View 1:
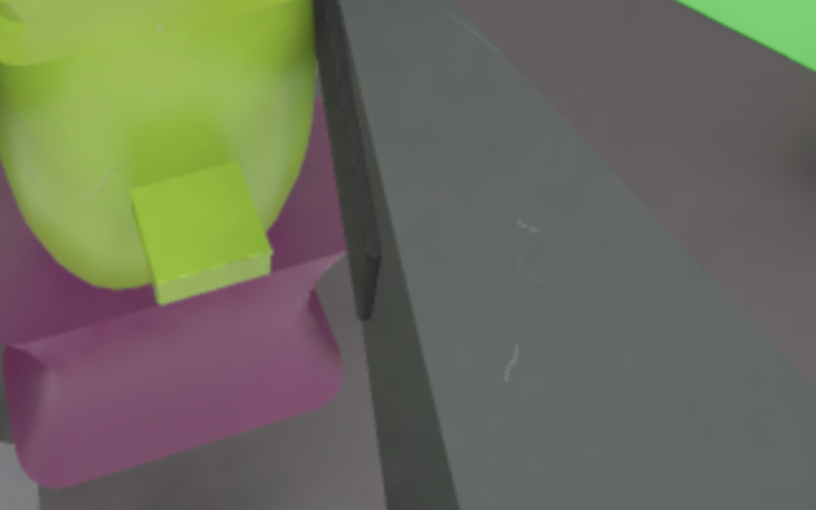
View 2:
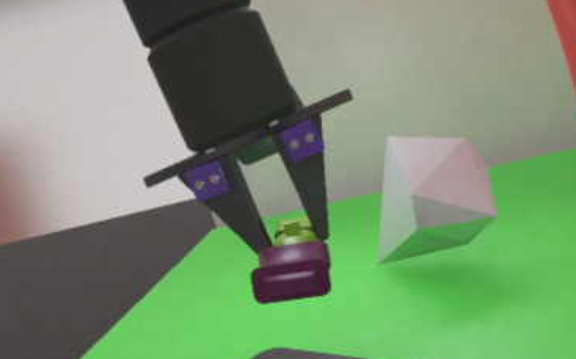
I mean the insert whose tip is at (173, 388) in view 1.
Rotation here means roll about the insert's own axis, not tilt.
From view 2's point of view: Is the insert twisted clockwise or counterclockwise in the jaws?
Clockwise
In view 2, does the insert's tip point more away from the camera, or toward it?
Toward
